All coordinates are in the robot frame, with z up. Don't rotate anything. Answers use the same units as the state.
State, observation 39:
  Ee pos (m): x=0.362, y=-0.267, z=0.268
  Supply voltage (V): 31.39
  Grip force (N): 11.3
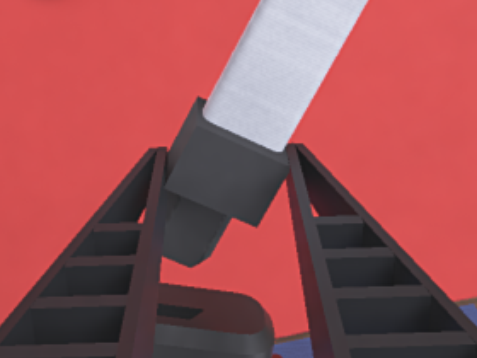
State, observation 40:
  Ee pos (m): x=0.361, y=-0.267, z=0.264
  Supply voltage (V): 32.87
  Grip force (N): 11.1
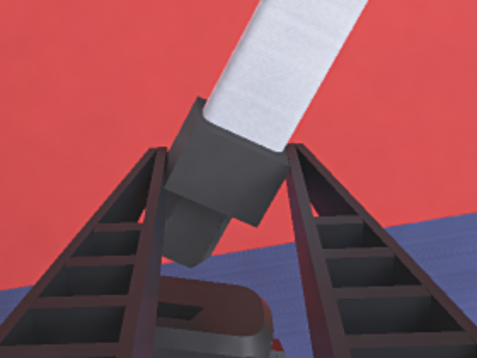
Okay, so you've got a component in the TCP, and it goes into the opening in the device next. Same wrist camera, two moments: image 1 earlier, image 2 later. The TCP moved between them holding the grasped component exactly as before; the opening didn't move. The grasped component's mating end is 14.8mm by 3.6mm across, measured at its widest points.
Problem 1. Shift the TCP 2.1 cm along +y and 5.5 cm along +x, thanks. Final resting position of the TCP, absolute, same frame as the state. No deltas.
x=0.416, y=-0.246, z=0.264
